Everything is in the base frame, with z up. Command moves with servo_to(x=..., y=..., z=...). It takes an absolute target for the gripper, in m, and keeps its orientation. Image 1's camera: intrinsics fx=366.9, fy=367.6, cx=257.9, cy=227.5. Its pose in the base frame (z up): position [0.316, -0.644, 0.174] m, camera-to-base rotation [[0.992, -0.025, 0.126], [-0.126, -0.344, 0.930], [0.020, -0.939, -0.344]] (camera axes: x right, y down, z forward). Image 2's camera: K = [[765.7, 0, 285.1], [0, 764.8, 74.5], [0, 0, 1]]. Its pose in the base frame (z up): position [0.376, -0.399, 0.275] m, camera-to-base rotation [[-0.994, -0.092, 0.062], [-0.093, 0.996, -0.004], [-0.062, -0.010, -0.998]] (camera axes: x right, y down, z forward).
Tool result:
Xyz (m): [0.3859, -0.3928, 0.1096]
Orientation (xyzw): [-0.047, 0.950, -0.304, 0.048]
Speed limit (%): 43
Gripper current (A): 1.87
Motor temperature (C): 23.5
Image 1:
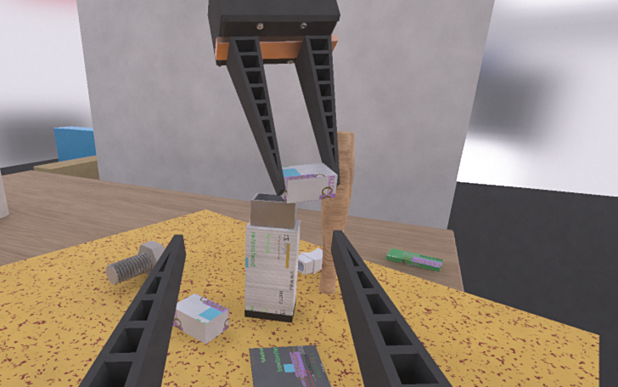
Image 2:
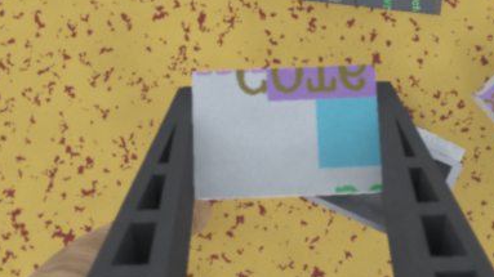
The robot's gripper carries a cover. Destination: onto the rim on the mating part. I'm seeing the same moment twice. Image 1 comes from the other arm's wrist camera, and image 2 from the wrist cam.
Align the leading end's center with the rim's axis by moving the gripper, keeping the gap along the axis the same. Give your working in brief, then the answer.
Now at [0.3859, -0.3928, 0.1096]
Move by [-0.0210, 0.0073, 0.0000]
x: 0.3859 - 0.0210 = 0.3649
y: -0.3928 + 0.0073 = -0.3855
z: 0.1096 + 0.0000 = 0.1096
Final answer: servo_to(x=0.3649, y=-0.3855, z=0.1096)

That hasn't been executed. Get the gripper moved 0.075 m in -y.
servo_to(x=0.3859, y=-0.4678, z=0.1096)
